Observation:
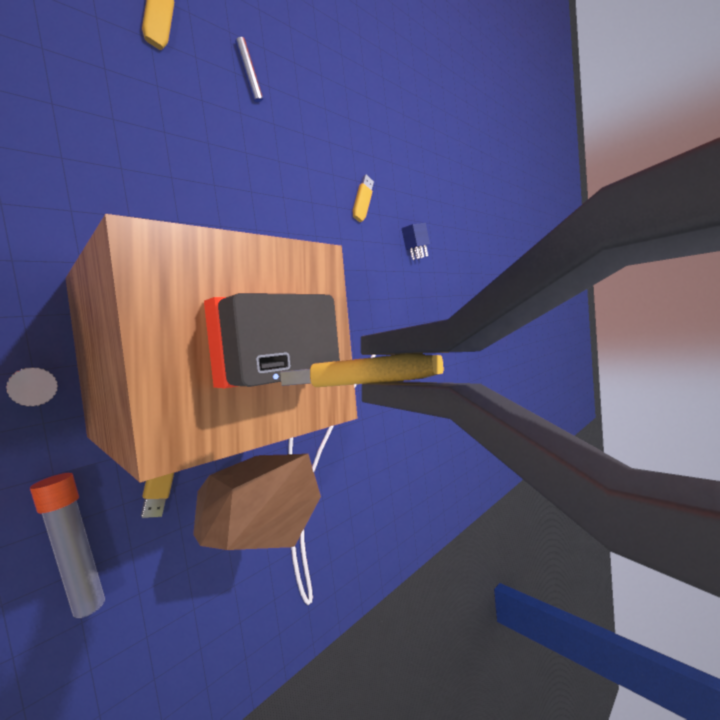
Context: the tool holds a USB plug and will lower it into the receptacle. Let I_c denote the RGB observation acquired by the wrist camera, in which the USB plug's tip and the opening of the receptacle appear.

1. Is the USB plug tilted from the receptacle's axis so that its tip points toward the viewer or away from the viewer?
toward
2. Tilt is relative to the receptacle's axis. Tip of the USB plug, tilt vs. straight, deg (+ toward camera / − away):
20°
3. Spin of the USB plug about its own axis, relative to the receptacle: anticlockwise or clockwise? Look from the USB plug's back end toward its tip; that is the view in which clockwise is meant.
clockwise
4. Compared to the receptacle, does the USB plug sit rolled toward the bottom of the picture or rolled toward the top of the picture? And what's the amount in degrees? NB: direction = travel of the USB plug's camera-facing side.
5° up
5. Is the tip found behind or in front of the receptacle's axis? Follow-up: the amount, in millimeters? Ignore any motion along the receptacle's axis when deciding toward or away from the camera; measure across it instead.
6.3 mm in front
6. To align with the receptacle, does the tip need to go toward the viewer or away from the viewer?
away
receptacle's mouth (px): (273, 362)
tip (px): (292, 378)
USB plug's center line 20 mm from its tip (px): (345, 373)
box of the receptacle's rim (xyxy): [258, 354, 288, 371]
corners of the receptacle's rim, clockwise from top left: (258, 357), (287, 354), (288, 367), (259, 371)
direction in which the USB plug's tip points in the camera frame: [-0.89, 0.10, 0.44]
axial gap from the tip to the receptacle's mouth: 22.3 mm
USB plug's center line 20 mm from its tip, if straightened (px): (330, 379)
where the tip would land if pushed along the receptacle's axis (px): (258, 377)
